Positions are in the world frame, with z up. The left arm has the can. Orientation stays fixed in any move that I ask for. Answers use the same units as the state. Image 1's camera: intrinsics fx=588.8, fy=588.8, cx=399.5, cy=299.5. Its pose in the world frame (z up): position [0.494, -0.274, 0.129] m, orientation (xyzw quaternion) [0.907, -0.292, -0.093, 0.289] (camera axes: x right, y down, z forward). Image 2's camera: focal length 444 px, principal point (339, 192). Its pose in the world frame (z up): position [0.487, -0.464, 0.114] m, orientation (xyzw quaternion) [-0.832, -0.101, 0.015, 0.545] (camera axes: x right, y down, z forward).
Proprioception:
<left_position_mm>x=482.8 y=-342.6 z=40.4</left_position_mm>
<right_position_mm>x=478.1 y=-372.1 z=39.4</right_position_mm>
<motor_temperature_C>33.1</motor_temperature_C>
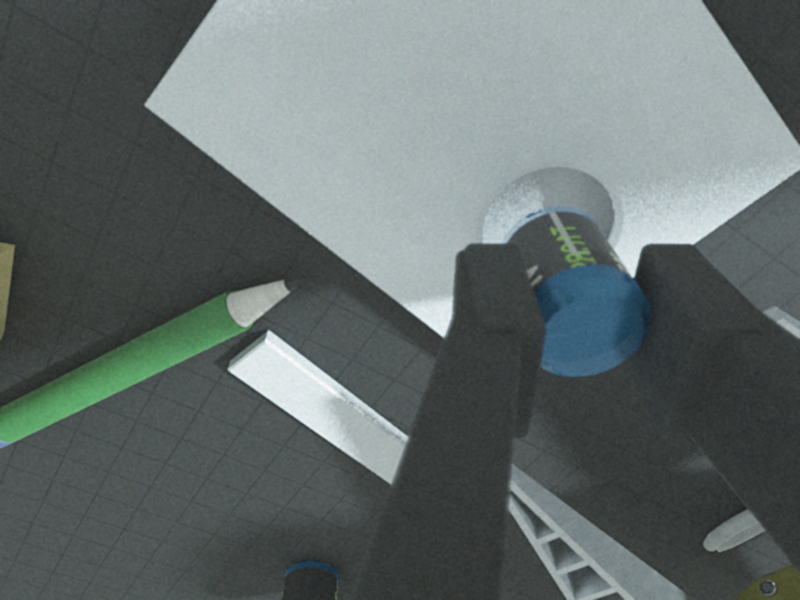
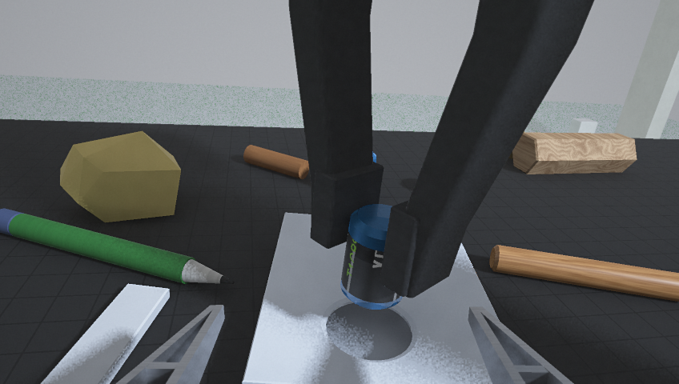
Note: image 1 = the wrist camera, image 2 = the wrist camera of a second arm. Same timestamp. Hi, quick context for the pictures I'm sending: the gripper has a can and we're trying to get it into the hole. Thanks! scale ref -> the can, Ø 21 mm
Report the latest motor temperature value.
33.1 C

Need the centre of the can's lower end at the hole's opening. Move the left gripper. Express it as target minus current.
x=1.2 y=-3.3 z=-11.1

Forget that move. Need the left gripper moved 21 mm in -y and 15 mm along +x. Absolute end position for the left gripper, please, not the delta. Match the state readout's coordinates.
x=497.8 y=-363.6 z=40.4
